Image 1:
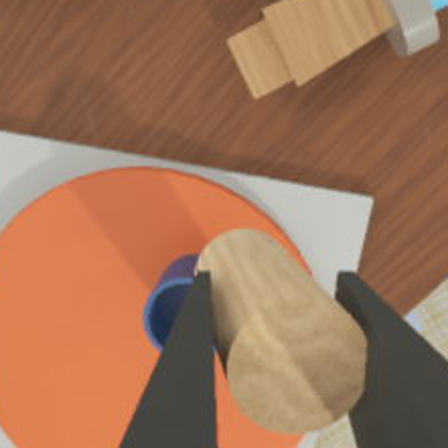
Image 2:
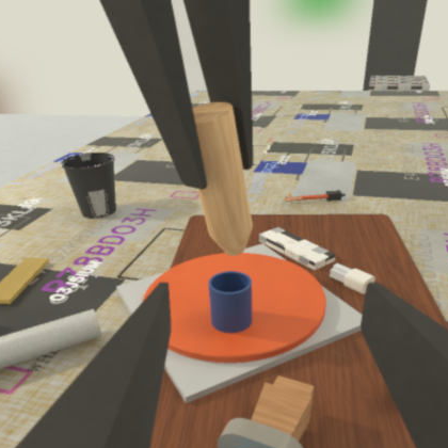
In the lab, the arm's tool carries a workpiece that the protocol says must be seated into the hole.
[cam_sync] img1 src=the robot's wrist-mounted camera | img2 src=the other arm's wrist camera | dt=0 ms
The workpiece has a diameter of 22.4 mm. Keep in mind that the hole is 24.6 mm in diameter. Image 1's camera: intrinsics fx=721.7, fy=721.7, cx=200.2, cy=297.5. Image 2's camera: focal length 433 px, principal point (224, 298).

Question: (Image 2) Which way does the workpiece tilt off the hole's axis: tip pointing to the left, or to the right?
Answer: right
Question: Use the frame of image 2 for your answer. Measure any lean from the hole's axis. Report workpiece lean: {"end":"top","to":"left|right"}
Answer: {"end":"top","to":"left"}
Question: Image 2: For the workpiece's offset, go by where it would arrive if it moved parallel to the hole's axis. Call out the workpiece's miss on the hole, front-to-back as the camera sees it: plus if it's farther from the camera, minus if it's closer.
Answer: -34.4 mm
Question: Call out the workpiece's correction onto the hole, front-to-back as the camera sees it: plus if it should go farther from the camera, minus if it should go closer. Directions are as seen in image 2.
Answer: +34.4 mm
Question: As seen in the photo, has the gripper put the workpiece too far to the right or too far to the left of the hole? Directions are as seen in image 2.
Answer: It has put it too far to the right.
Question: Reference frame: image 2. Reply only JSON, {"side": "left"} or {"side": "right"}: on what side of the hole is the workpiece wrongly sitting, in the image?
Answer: {"side": "right"}
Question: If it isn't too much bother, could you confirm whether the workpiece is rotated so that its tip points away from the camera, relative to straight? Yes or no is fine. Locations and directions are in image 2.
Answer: Yes
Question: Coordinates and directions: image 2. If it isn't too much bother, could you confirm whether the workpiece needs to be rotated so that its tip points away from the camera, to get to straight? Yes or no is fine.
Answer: No
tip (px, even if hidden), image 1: (235, 263)
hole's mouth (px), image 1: (186, 320)
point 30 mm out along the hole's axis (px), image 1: (172, 355)
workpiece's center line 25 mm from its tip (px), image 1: (250, 289)
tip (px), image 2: (235, 249)
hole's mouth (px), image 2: (230, 282)
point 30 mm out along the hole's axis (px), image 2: (228, 240)
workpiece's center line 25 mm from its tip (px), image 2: (226, 208)
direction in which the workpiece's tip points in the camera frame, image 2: [0.19, 0.73, 0.66]
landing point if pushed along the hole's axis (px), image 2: (237, 313)
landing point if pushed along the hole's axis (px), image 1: (243, 229)
